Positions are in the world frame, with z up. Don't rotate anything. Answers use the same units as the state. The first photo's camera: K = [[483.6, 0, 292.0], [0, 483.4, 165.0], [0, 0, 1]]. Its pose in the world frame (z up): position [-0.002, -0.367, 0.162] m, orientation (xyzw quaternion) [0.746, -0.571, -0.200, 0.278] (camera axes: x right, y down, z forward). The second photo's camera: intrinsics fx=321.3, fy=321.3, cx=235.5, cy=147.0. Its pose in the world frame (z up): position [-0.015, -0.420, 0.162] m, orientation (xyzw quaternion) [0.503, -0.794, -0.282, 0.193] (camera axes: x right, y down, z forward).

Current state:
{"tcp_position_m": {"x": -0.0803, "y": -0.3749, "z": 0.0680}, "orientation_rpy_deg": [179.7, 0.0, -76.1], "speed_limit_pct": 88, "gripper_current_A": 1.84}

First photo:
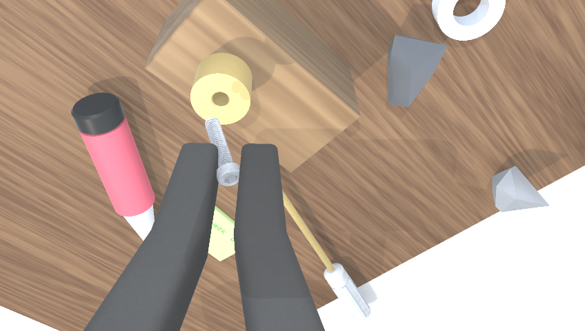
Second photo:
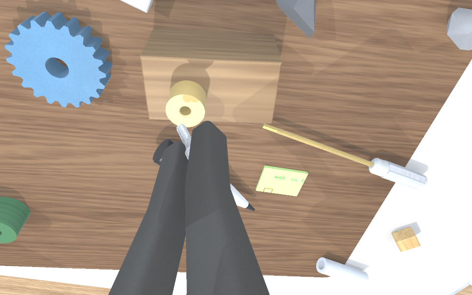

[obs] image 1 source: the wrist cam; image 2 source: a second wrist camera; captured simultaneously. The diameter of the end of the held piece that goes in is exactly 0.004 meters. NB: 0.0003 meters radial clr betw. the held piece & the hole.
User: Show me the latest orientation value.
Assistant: [179.7, 0.0, -76.1]
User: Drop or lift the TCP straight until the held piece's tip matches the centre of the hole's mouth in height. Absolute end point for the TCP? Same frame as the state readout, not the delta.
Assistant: {"x": -0.0803, "y": -0.3749, "z": 0.0575}
